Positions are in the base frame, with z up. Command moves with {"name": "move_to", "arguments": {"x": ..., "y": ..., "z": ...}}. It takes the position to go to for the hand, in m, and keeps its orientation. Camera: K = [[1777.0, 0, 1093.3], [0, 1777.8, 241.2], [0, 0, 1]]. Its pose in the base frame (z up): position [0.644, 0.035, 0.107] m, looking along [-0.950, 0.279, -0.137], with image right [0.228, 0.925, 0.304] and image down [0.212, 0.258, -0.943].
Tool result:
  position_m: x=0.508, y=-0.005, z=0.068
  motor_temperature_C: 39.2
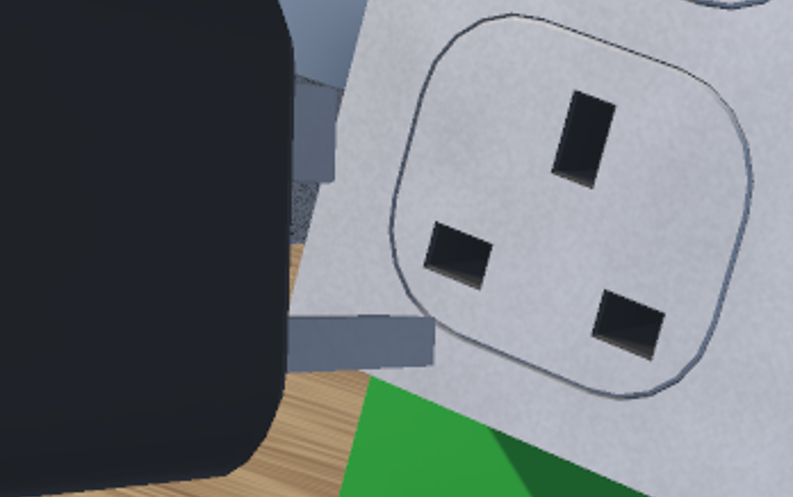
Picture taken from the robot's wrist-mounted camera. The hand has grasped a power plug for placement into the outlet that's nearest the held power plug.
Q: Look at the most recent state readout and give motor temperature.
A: 39.2 C
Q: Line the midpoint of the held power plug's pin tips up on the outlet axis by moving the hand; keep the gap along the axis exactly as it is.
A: {"name": "move_to", "arguments": {"x": 0.507, "y": -0.006, "z": 0.068}}
